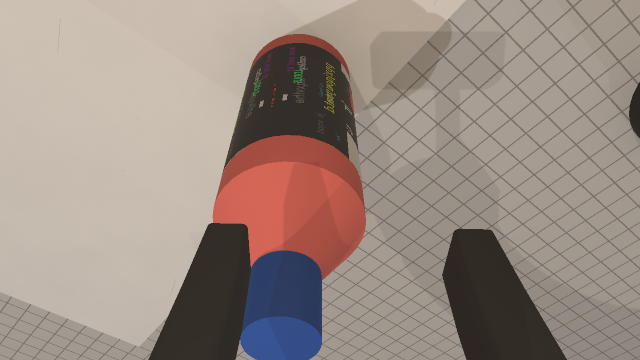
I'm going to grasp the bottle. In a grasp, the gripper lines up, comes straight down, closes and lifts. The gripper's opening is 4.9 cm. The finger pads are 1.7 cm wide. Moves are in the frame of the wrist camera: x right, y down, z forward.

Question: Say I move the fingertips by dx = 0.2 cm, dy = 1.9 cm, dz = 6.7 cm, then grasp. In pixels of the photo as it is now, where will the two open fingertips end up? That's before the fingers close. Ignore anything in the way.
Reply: (280, 274) and (407, 277)

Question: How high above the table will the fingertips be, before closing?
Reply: 17.2 cm

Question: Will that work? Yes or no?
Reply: No
